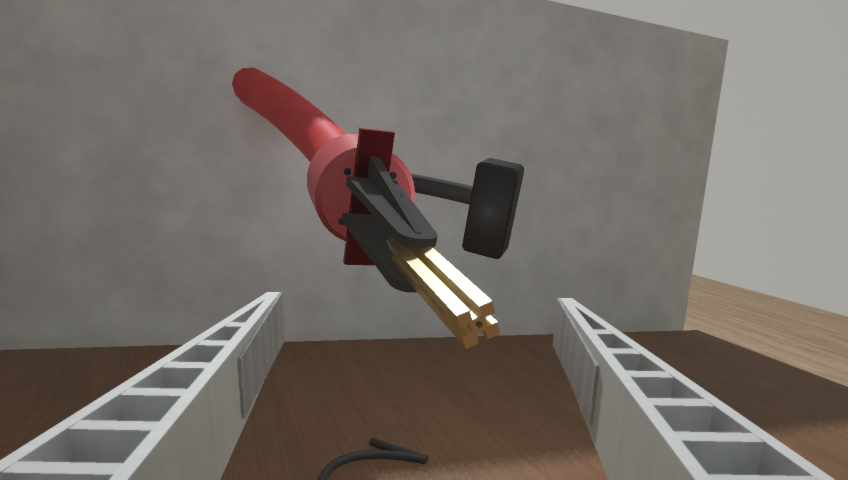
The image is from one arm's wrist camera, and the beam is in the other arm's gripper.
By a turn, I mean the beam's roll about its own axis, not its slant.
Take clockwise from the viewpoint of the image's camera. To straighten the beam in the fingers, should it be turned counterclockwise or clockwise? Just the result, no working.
clockwise
